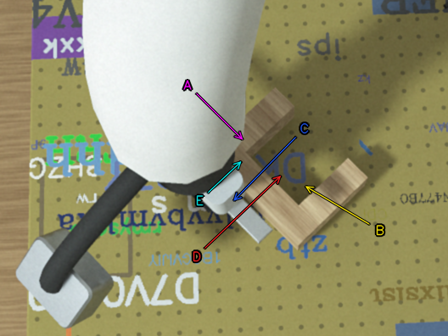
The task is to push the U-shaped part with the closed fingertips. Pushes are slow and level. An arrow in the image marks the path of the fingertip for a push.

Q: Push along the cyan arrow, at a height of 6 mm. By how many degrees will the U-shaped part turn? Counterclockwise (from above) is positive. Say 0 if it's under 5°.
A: -17
